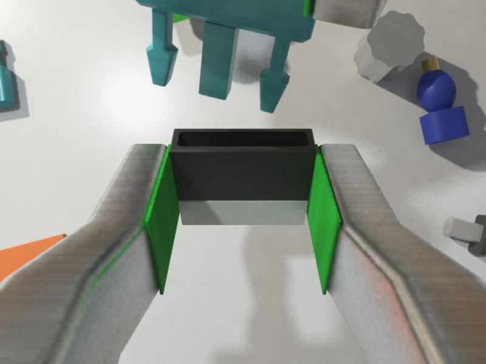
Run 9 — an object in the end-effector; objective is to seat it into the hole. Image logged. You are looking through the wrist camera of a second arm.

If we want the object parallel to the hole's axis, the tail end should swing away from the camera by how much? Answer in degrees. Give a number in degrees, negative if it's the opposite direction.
-2

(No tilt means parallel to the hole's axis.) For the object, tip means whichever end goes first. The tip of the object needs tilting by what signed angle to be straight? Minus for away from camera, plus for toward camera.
-2°

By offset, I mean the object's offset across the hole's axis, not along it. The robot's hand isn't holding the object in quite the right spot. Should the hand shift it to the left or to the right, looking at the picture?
It should shift it to the right.

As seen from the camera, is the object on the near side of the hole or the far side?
far

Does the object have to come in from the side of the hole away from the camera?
Yes

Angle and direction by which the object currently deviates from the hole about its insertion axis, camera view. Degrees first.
12° clockwise

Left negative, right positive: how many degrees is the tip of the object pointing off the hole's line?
-9°

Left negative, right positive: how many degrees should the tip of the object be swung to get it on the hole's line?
9°

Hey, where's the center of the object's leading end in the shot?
(214, 93)

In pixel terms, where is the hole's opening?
(242, 138)

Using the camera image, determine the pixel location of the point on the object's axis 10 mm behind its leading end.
(219, 50)

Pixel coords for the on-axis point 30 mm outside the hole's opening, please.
(242, 13)

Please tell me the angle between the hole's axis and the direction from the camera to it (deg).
51

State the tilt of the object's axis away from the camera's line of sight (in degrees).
60

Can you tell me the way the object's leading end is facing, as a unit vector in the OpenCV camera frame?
[-0.15, 0.73, 0.67]

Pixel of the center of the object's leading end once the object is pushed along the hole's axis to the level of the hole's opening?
(217, 137)

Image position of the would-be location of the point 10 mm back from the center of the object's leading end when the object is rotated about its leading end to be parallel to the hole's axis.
(212, 51)
